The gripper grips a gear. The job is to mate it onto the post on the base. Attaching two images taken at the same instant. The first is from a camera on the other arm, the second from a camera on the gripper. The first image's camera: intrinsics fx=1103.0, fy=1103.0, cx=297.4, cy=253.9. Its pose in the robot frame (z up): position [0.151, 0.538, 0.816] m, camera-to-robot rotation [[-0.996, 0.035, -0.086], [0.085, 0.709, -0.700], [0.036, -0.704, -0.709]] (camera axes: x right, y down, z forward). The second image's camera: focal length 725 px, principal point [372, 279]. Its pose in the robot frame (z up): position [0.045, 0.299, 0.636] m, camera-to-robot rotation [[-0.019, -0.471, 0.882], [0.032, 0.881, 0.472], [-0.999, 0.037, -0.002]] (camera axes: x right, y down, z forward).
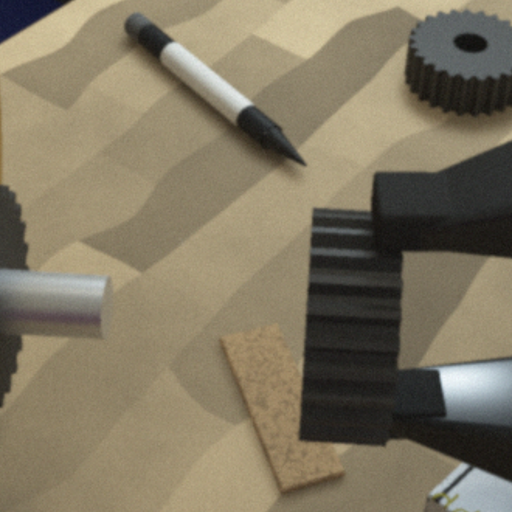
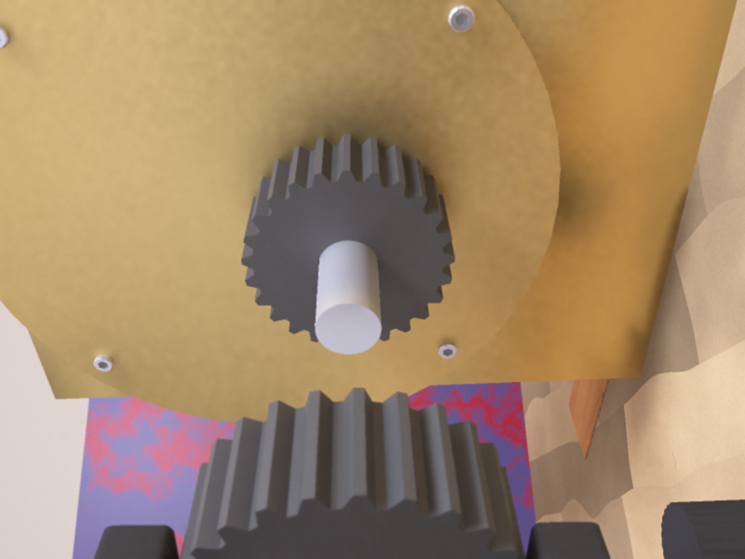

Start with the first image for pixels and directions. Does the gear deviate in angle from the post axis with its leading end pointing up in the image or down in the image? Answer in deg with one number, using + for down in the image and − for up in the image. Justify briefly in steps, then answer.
Leading end at [305, 323]
10 mm back along its center line: [352, 326]
If it were straight, that would be at [352, 326]
The difference has a component of 0.0 px up in the image
At about 4.71 px/mm, that's 0.0 / 4.71 = 0.0 mm
Its rear end leans asin(0.0 / 10) = 0° that way
=> 0
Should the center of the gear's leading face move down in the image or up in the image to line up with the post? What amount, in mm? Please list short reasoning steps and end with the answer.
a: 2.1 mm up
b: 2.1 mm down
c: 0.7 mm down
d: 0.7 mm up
Leading end at [305, 323], post at [107, 307]
Gap along the axis ≈ 42.2 mm
Pushed straight on, it lands at [107, 311]
Its miss has a component of 3.4 px down in the image
Scale that way ≈ 4.71 px/mm
Offset = 3.4 / 4.71 = 0.7 mm
=> d
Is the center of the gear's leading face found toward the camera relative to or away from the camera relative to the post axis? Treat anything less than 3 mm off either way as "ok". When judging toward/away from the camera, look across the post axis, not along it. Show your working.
The first image: leading end at [305, 323], post at [107, 307]
The second image: leading end at [353, 499], post at [348, 329]
Let g be the gap along the axis, d the offset away from the first image's camera, and s the offset downward in the first image
s ≈ 0.7 mm
In the first image it looks 41.7 mm out along the axis: 0.98 g + 0.18 d = 41.7
In the second image it looks 0.9 mm across the axis (right is positive): 0.71 d + 0.7 s = 0.9
Solving: g = 42.4 mm, d = 0.6 mm
=> ok
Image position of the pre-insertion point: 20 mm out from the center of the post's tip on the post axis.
[201, 313]
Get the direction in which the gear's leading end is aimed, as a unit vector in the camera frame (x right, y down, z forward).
[-1.00, -0.06, 0.01]
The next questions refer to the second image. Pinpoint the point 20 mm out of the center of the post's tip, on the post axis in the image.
[347, 399]
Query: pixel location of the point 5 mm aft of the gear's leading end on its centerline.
[353, 526]
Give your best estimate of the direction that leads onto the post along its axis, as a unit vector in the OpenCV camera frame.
[-0.02, -0.59, 0.81]
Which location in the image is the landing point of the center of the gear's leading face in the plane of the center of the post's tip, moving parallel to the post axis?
[352, 329]
